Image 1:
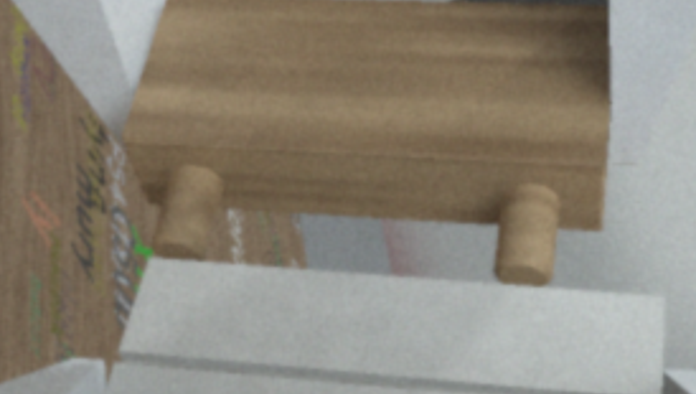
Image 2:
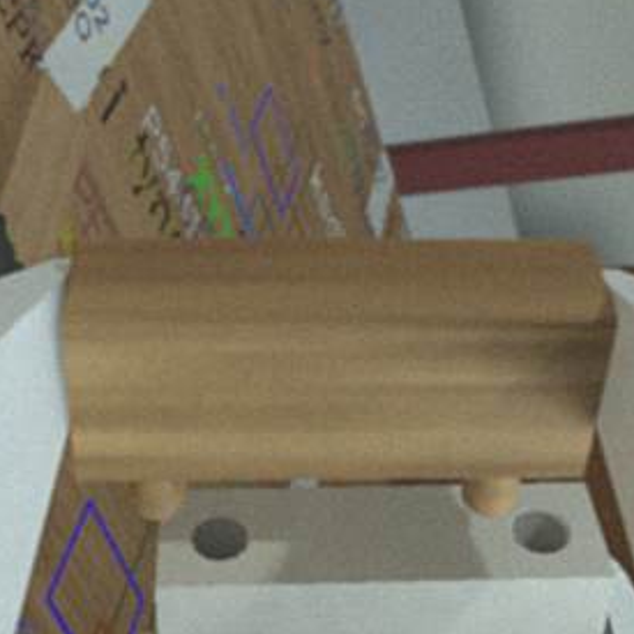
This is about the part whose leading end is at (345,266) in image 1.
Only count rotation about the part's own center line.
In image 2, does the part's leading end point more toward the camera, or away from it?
away

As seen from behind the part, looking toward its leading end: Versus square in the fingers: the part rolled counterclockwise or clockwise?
counterclockwise
